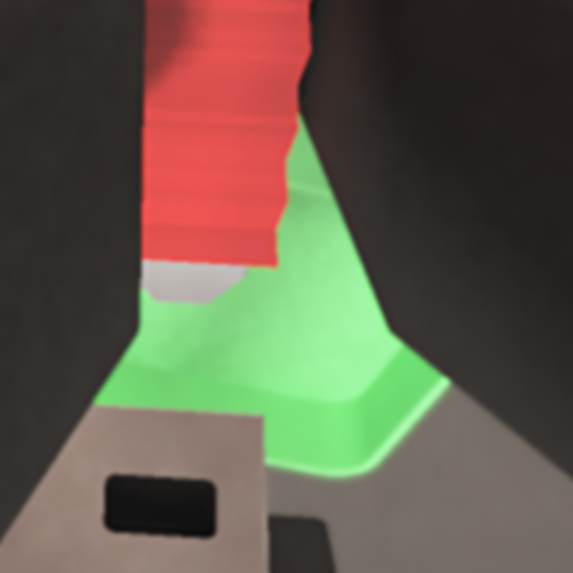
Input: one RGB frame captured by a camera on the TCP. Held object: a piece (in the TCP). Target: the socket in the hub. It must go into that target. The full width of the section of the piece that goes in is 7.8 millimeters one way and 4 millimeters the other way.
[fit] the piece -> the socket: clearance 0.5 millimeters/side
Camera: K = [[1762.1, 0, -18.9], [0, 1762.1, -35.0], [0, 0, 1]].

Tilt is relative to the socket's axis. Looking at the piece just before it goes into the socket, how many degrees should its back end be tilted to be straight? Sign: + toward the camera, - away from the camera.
+6°
